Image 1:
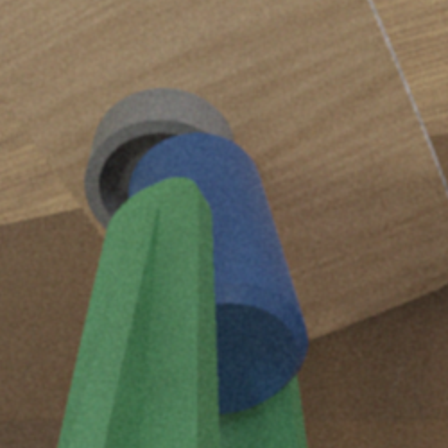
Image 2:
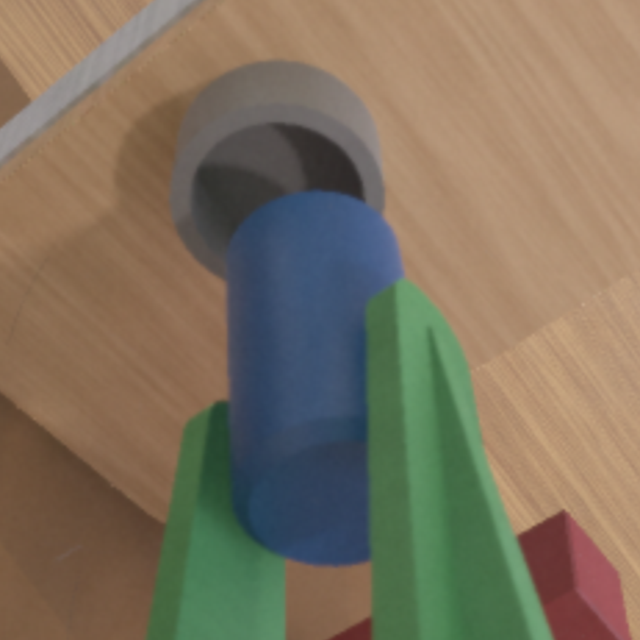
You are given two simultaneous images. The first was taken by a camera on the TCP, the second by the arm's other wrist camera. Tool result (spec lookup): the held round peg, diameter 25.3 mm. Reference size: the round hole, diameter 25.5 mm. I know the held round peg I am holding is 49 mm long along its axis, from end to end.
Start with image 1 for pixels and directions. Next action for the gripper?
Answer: Swing the held round peg's tail end 4.5 deg left and 2.7 deg away from the camera, pivoting on its tip. Shift the held round peg 6.5 mm left and 4.1 mm away from the camera. Then guide it straight in.
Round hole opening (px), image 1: (161, 188)
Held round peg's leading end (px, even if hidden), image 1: (194, 187)
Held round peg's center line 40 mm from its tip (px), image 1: (215, 320)
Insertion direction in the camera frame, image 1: [-0.01, -0.57, 0.82]
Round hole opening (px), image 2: (277, 203)
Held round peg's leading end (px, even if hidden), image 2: (312, 257)
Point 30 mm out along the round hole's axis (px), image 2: (274, 321)
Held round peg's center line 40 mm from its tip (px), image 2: (333, 451)
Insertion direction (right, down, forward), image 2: [-0.02, -0.61, 0.79]
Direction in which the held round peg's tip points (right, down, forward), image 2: [-0.07, -0.67, 0.74]
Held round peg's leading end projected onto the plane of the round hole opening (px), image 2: (312, 237)
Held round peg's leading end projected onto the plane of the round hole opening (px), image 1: (194, 172)
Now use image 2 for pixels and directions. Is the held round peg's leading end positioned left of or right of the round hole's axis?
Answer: Right
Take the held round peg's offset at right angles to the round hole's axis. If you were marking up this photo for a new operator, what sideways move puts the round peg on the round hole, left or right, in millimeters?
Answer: Left, 5.1 mm
